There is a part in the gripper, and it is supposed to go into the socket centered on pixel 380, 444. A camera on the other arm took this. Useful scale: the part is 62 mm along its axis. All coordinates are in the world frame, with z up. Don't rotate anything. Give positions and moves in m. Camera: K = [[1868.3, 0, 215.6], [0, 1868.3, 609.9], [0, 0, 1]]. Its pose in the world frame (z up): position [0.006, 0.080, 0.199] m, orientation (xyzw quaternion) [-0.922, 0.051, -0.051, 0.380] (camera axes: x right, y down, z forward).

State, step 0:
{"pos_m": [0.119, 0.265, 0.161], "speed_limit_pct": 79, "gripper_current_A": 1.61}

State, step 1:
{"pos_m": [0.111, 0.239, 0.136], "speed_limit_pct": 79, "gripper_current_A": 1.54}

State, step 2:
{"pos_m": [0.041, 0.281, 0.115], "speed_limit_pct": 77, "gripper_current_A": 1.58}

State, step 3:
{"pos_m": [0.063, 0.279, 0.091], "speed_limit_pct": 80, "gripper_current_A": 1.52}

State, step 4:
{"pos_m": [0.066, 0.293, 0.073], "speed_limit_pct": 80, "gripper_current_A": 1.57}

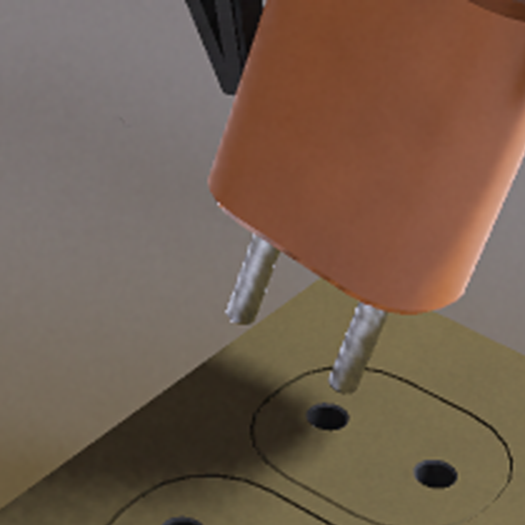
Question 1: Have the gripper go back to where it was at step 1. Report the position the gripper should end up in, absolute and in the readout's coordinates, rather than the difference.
[0.111, 0.239, 0.136]
